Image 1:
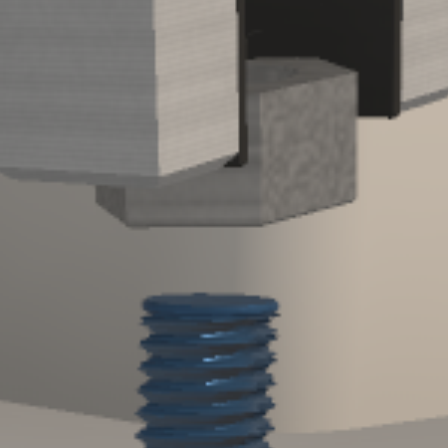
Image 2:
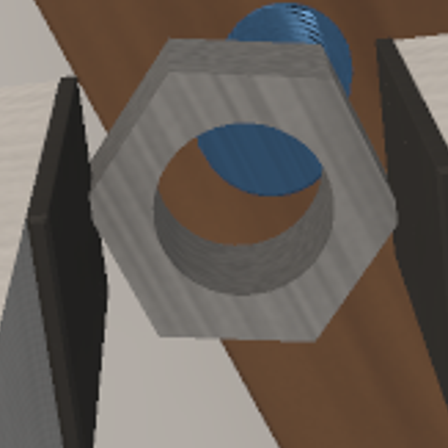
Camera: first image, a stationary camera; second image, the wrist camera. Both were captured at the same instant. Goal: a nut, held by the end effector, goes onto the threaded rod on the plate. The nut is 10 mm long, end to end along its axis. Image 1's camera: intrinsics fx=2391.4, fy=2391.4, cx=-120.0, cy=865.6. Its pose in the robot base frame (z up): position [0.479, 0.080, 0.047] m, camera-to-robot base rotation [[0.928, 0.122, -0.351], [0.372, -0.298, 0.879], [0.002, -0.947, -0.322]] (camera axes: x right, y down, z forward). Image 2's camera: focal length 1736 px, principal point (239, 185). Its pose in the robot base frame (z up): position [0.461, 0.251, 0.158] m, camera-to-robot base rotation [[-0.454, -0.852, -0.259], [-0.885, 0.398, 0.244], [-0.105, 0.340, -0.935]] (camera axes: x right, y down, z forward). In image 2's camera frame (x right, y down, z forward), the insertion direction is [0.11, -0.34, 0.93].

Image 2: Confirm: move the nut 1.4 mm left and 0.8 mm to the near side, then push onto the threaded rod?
Not yet. That move goes the wrong way. Tilt the nut's rear end 7° left and 4° to the far side, pivoting on its leading end. Shift the nut 1.4 mm right and 0.8 mm to the near side. Then slide it straight on.
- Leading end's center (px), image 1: (223, 204)
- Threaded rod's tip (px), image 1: (210, 299)
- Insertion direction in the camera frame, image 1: [0.00, 0.95, 0.32]
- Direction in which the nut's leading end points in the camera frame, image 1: [0.08, 0.90, 0.43]
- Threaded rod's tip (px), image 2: (268, 129)
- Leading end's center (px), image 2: (238, 166)
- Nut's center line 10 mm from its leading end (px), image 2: (243, 209)
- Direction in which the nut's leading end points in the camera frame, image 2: [-0.04, -0.31, 0.95]
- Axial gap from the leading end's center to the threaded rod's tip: 7.6 mm
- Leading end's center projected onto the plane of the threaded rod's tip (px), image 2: (248, 134)
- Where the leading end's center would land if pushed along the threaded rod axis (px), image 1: (219, 297)

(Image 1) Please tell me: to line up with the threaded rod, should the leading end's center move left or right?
Left

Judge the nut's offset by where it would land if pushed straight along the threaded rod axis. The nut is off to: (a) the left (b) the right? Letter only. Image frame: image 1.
b
